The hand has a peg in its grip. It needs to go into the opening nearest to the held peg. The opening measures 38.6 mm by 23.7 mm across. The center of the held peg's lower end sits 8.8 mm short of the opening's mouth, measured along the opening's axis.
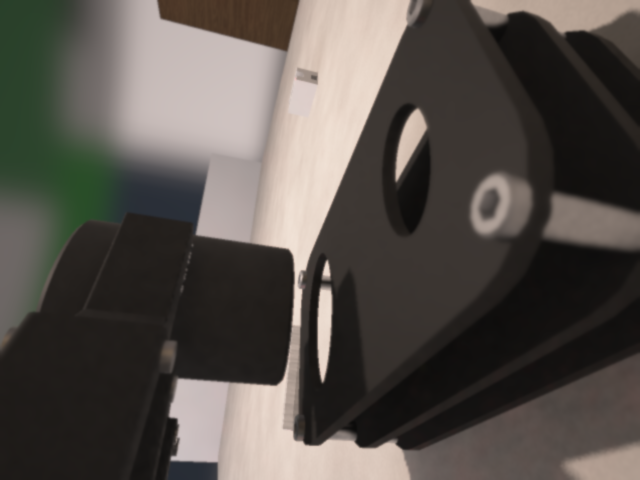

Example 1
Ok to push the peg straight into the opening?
Yes. It's lined up and straight, so push it straight in.
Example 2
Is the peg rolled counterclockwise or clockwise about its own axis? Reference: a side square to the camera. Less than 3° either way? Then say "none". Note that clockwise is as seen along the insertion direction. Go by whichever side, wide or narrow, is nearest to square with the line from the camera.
Counterclockwise
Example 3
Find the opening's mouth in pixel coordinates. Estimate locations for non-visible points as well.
[318, 316]
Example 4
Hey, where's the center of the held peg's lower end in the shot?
[286, 312]
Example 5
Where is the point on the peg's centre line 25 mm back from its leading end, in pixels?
[187, 300]
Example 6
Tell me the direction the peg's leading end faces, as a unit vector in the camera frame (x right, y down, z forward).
[0.97, 0.15, 0.20]
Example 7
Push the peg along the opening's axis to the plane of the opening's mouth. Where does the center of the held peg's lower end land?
[318, 315]
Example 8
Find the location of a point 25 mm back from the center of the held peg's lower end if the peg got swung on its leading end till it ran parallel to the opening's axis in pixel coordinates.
[187, 300]
